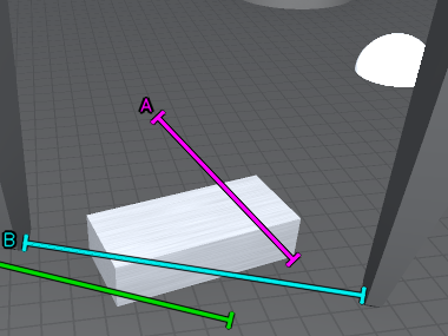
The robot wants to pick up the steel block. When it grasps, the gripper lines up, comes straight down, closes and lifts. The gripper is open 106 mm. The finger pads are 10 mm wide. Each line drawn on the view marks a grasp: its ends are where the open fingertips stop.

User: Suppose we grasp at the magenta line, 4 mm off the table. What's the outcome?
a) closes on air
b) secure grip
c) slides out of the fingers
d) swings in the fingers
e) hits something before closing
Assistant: c
